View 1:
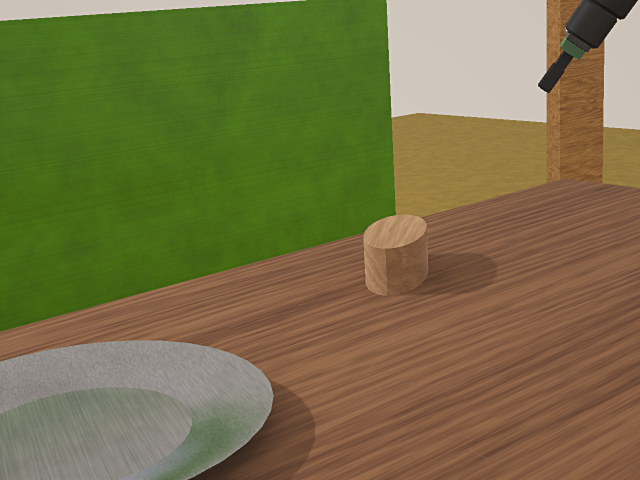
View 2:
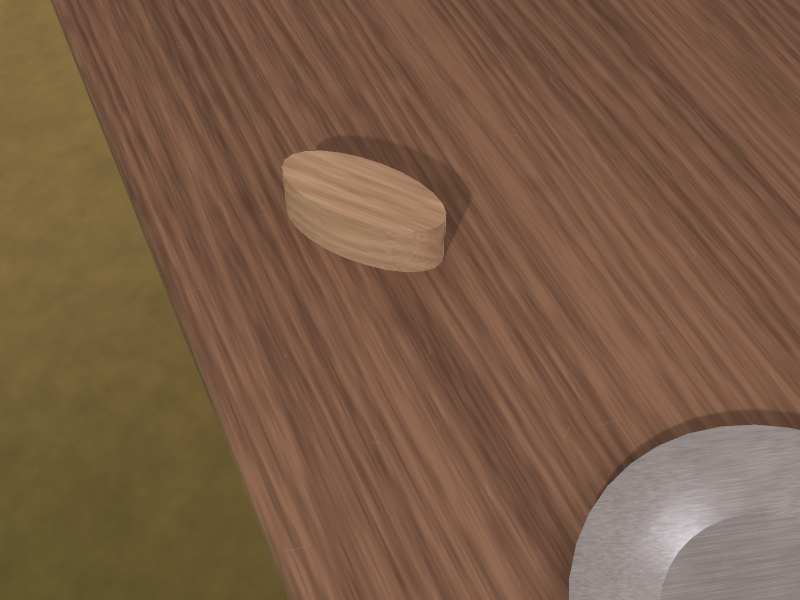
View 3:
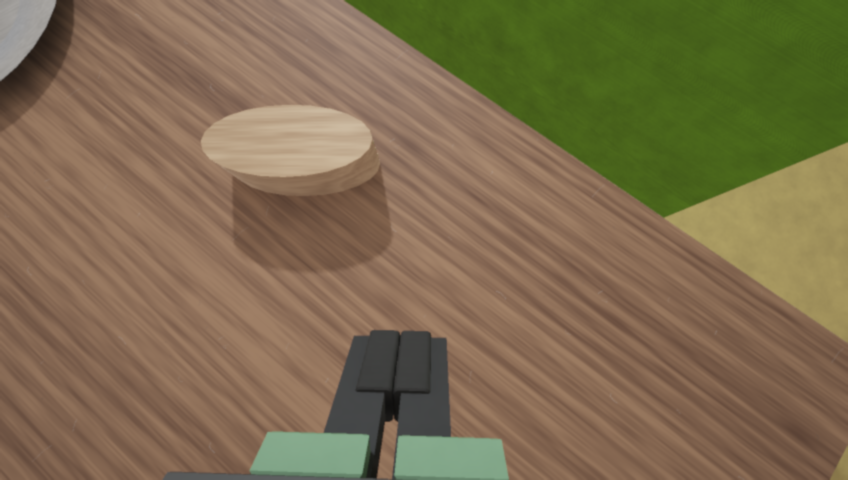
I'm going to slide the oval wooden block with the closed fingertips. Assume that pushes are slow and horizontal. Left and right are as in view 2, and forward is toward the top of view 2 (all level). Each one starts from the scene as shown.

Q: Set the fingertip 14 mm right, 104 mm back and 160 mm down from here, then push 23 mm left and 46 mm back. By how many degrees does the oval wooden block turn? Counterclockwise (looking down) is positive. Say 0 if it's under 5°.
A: 21

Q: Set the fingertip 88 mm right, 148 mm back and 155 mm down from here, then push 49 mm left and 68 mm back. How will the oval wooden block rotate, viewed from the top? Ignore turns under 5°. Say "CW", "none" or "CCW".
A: CW

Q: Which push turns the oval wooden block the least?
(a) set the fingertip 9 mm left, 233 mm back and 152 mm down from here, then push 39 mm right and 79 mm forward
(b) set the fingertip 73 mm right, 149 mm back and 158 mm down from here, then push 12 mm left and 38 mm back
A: (a)
